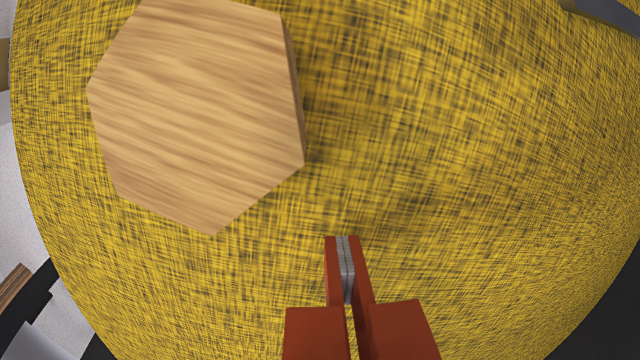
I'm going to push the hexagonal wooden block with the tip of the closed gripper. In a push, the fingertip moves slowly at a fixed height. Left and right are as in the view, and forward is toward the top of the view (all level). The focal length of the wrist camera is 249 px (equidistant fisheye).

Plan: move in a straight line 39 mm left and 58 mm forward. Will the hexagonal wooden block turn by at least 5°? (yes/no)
yes
